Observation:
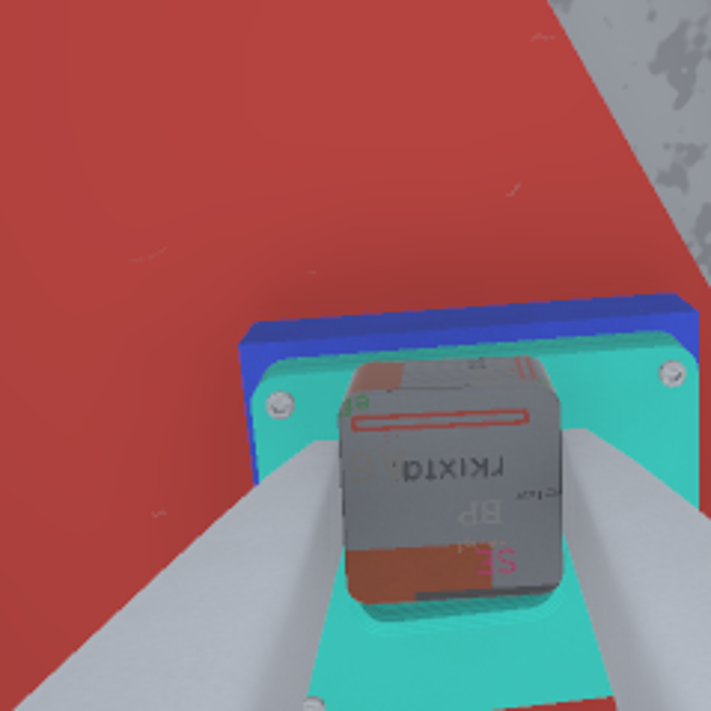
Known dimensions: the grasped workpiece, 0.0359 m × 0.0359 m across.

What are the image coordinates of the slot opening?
[455, 530]
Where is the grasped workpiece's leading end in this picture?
[451, 451]
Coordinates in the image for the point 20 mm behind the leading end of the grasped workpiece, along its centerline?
[453, 496]
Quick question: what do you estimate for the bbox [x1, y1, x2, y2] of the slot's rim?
[345, 427, 559, 631]
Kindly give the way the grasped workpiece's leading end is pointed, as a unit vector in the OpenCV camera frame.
[-0.07, -0.14, 0.99]
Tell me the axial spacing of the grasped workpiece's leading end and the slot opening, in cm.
0.68 cm
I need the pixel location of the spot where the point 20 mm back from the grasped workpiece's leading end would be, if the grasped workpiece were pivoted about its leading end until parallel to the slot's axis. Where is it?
[456, 502]
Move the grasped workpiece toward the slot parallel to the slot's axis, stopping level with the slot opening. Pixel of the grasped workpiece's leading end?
[450, 437]
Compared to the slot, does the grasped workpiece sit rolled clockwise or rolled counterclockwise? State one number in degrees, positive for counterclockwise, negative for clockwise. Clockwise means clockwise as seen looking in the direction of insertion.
-2
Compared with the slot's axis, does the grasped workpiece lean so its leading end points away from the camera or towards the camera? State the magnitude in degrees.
Away, 3°
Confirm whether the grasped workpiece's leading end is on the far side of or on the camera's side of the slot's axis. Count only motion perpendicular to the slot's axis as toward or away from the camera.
Camera's side
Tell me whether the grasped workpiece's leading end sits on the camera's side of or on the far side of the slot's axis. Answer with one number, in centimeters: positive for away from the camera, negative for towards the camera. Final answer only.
-1.98
